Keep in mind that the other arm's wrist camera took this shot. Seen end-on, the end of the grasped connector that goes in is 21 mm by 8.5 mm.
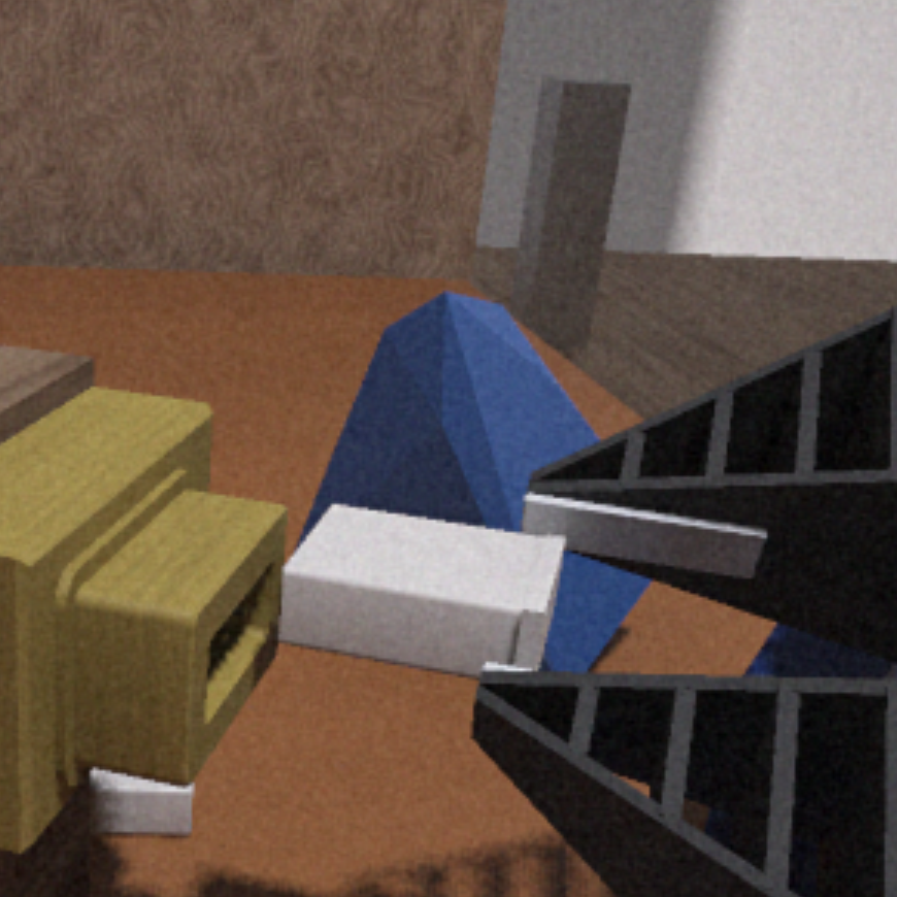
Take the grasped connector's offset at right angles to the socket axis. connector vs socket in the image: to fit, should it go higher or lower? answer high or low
low
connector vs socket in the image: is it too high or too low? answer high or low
high
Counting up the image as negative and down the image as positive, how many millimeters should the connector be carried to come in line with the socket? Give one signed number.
+8.0 mm
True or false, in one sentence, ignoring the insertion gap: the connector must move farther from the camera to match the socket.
False, it must not move farther from the camera.
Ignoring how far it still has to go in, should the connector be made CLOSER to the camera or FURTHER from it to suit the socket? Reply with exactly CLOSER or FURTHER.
CLOSER
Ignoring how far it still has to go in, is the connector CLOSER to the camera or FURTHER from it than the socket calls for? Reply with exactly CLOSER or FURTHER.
FURTHER
